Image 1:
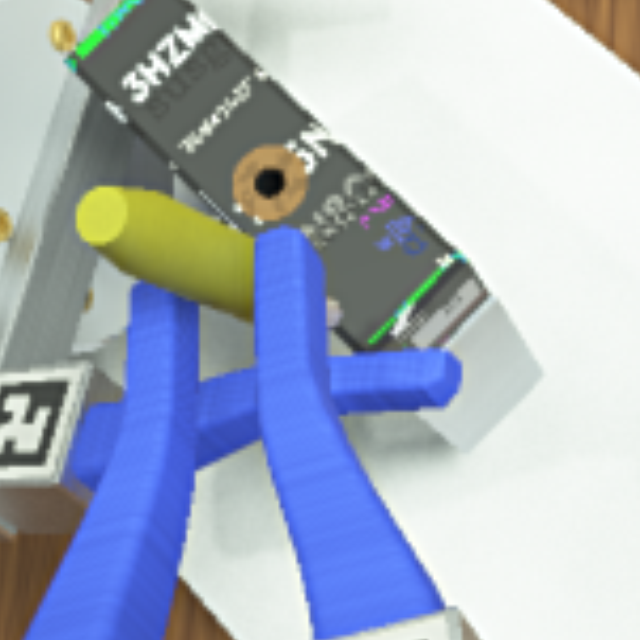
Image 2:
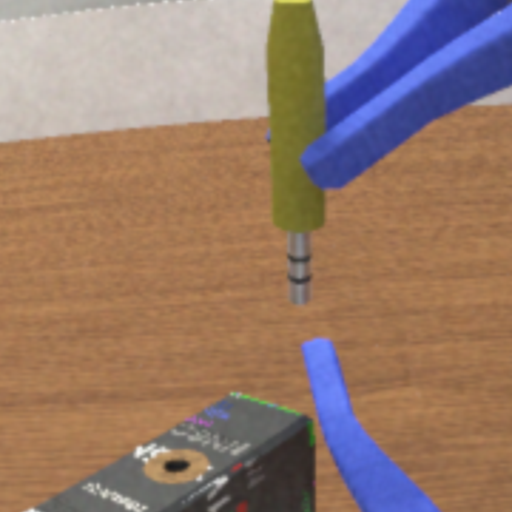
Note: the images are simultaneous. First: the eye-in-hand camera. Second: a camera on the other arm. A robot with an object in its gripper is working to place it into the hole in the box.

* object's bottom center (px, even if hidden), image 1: (328, 315)
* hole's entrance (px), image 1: (269, 182)
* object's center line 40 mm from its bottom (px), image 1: (142, 233)
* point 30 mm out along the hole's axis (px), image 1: (200, 107)
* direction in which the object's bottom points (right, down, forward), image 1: [0.47, 0.28, 0.84]
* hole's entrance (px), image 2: (176, 466)
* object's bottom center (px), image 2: (299, 301)
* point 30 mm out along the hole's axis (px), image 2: (157, 276)
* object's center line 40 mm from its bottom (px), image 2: (294, 48)
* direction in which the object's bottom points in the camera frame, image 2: [0.11, 0.82, 0.56]
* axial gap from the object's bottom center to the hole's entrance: 20 mm
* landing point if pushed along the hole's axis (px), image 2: (303, 414)
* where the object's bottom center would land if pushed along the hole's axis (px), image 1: (364, 348)
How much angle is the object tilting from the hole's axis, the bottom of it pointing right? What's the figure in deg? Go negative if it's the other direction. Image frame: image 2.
-1
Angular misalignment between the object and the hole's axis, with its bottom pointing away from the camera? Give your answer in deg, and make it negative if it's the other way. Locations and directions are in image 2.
12
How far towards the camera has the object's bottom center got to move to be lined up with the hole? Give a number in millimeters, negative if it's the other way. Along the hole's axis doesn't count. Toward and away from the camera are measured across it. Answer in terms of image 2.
14
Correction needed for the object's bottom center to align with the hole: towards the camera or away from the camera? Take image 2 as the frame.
towards
